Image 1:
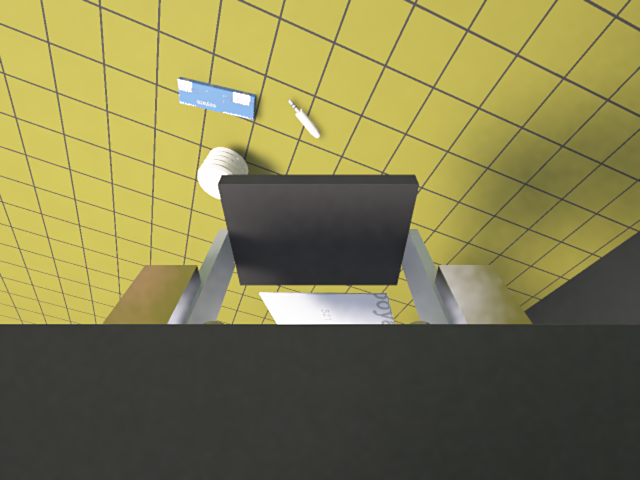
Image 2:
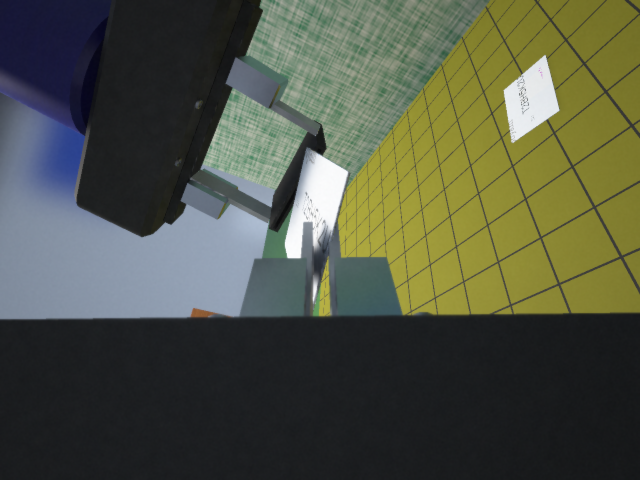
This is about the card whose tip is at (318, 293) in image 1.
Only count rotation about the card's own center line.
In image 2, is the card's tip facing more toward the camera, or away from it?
away

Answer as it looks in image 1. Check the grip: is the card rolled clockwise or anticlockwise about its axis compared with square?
anticlockwise

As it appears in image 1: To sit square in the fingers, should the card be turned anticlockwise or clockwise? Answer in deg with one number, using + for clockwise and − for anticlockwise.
15
